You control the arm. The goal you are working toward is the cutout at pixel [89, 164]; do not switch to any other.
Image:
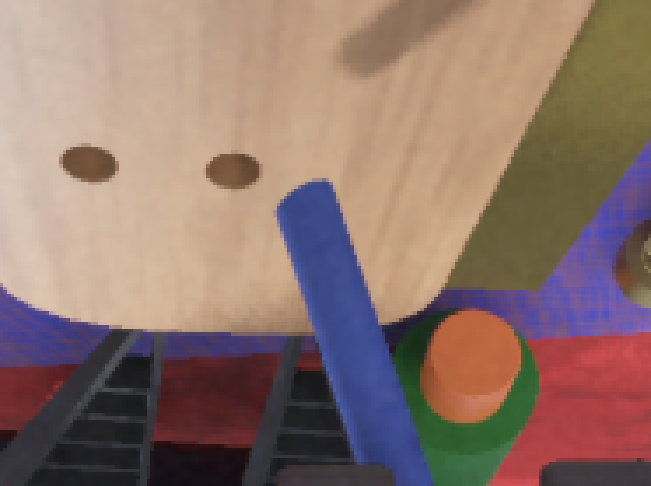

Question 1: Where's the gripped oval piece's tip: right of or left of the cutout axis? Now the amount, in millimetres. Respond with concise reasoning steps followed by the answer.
Tip at (303, 200), cutout at (89, 164)
Gap along the axis ≈ 7.9 mm
Pushed straight in, it lands at (303, 123)
Its miss has a component of 213.2 px right
Scale that way ≈ 10.18 px/mm
Offset = 213.2 / 10.18 = 20.9 mm
Answer: right, 20.9 mm
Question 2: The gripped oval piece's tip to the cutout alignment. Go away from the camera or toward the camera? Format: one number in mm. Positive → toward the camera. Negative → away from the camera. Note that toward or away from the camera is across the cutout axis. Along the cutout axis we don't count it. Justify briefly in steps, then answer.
Tip at (303, 200), cutout at (89, 164)
Gap along the axis ≈ 7.9 mm
Pushed straight in, it lands at (303, 123)
Its miss has a component of 52.5 px toward the camera
Scale that way ≈ 4.38 px/mm
Offset = 52.5 / 4.38 = 12.0 mm
Answer: -12.0
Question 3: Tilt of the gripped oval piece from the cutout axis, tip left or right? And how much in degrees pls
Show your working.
Tip at (303, 200)
20 mm back along its center line: (368, 395)
If it were straight, that would be at (303, 404)
The difference has a component of 65.5 px right
At about 10.74 px/mm, that's 65.5 / 10.74 = 6.1 mm
Its back end leans asin(6.1 / 20) = 18° that way, so its tip points left
Answer: left, 18 deg
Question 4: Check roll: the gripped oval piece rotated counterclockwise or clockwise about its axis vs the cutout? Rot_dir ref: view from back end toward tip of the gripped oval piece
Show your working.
Across its tip, its midline runs from (278, 204) to (328, 196)
Matched to the cutout, that would run from (277, 207) to (329, 193)
So it's rolled about 14° clockwise
Answer: clockwise
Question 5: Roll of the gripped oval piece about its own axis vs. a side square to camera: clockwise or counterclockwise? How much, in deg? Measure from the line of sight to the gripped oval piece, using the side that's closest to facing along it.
clockwise, 26 deg
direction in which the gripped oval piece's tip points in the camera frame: [-0.31, -0.94, 0.14]
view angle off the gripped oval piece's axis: 69 deg
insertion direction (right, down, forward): [-0.01, -0.98, 0.18]
